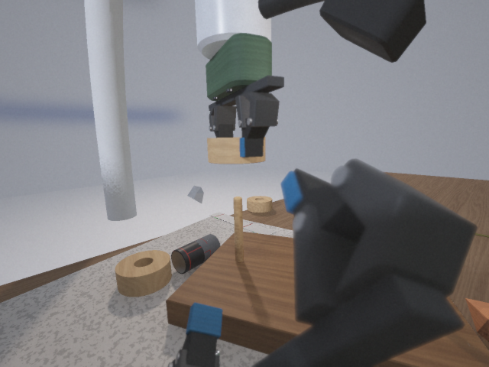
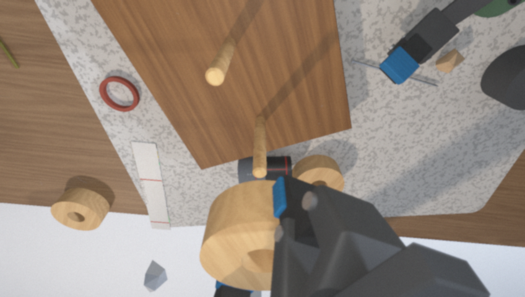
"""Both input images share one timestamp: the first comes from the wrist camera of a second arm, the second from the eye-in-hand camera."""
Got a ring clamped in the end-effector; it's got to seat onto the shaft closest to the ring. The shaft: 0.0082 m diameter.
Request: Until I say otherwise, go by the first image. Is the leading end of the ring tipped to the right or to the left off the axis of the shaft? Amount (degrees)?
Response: 0°
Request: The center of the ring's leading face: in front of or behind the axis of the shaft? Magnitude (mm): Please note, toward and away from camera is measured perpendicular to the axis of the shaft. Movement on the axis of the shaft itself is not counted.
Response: In front, 3.1 mm
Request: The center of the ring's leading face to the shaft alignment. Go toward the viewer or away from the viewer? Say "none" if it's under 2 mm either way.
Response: Away
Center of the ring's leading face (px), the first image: [237, 161]
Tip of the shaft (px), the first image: [237, 197]
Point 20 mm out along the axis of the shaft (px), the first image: [237, 175]
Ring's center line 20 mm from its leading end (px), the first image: [236, 137]
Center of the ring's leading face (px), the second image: [263, 219]
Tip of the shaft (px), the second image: [259, 174]
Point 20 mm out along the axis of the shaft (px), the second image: [259, 200]
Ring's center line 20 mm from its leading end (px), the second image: [263, 261]
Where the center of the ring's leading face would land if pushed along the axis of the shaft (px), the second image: [263, 170]
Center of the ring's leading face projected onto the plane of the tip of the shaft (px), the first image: [238, 198]
